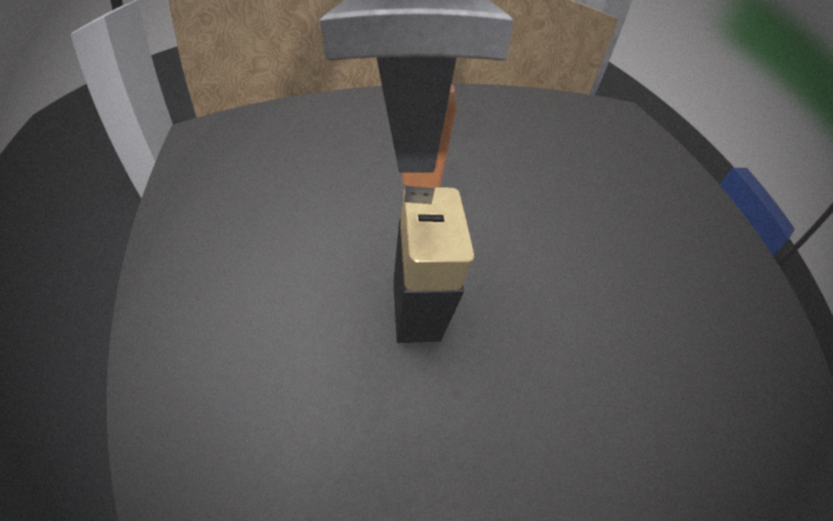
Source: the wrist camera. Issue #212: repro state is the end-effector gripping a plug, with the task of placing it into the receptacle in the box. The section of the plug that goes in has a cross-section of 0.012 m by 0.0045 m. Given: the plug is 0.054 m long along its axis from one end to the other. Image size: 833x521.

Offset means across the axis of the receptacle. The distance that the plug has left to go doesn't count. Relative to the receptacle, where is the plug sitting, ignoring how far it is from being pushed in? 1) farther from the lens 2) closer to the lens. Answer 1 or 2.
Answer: 2
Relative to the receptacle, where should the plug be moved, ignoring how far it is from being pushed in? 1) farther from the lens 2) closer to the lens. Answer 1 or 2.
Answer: 1
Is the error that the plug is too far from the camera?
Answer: No
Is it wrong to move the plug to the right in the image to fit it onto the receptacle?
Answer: No
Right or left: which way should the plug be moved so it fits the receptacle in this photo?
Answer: right
